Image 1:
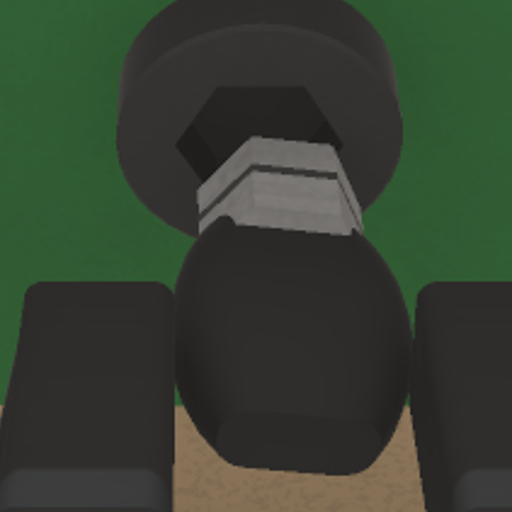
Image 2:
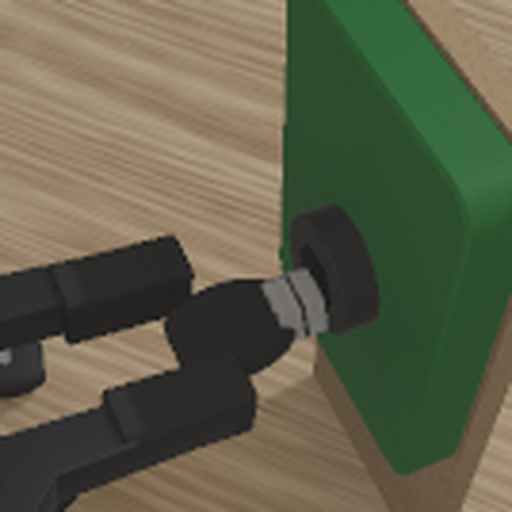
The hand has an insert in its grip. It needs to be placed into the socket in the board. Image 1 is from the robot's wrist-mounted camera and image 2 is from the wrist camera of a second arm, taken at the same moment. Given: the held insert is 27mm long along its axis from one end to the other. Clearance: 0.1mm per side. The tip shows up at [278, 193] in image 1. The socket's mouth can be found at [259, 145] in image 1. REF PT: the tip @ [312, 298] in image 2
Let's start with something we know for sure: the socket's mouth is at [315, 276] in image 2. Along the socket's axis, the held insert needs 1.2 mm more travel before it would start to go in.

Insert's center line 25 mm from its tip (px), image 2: [186, 347]
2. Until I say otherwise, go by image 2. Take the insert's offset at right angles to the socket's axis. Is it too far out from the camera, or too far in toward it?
Too far out from the camera, 2.5 mm.
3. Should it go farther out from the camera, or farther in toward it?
Farther in toward the camera, 2.5 mm.
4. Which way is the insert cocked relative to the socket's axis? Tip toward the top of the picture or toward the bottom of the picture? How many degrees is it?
Up, 1 deg
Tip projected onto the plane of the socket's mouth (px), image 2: [318, 296]
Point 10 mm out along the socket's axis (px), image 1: [262, 226]
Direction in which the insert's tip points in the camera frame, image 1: [-0.02, -0.63, 0.77]
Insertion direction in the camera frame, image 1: [0.00, -0.63, 0.78]
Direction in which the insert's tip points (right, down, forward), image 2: [0.91, -0.37, 0.21]
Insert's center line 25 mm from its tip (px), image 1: [296, 421]
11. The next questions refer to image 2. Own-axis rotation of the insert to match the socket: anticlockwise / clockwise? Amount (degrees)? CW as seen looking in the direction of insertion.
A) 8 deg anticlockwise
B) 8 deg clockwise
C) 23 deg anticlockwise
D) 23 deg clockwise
A
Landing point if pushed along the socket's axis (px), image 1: [278, 183]
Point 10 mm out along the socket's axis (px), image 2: [265, 295]
